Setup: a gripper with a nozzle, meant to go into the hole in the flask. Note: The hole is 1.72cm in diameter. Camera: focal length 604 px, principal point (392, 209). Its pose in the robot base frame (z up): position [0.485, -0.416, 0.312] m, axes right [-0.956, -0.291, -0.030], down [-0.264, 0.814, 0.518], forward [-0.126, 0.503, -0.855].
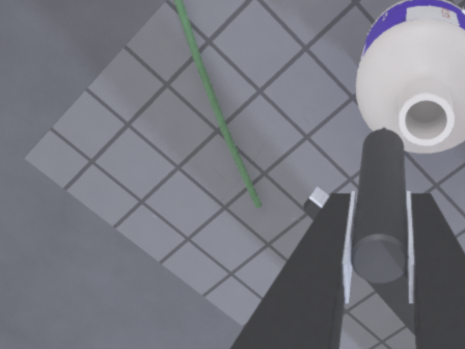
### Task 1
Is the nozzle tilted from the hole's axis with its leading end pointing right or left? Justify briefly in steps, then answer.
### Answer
Leading end at (384, 129)
50 mm back along its center line: (382, 185)
If it were straight, that would be at (377, 191)
The difference has a component of 4.5 px right
At about 3.09 px/mm, that's 4.5 / 3.09 = 1.5 mm
Its back end leans asin(1.5 / 50) = 2° that way, so its leading end points left
Answer: left

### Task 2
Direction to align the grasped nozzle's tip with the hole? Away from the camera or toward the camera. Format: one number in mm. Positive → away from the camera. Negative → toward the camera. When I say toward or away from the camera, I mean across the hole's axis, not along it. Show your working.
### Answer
Leading end at (384, 129), hole at (426, 120)
Gap along the axis ≈ 7.5 mm
Pushed straight in, it lands at (384, 121)
Its miss has a component of 2.5 px away from the camera
Scale that way ≈ 2.3 px/mm
Offset = 2.5 / 2.3 = 1.1 mm
Answer: -1.1

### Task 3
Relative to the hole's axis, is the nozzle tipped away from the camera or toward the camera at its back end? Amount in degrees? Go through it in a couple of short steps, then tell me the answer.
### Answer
Leading end at (384, 129)
50 mm back along its center line: (382, 185)
If it were straight, that would be at (377, 191)
The difference has a component of 6.0 px toward the camera
At about 2.7 px/mm, that's 6.0 / 2.7 = 2.2 mm
Its back end leans asin(2.2 / 50) = 3° that way, so its leading end points away from the camera
Answer: 3 degrees toward

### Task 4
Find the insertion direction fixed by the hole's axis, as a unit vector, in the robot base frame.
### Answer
[0.00, 0.00, -1.00]

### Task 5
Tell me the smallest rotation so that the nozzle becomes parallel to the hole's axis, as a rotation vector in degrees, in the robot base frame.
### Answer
[-3, 1, 0]

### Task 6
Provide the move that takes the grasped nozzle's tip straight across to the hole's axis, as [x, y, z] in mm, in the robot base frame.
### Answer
[-15.7, -5.6, 0.0]

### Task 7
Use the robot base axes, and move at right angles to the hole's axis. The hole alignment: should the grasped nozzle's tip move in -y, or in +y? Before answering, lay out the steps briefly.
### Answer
Move right ≈ 16.7 mm, along [-0.96, -0.27, 0.00]
Move away from the camera ≈ -1.1 mm, along [-0.27, 0.96, 0.00]
y: 16.7 × -0.27 + -1.1 × 0.96 = -5.6 mm
Answer: -y

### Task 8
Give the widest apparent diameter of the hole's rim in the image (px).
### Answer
42

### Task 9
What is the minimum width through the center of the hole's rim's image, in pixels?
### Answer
39

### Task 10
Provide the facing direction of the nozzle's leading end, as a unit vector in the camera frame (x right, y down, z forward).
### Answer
[0.00, -0.48, 0.88]

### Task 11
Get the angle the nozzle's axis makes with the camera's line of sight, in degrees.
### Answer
21
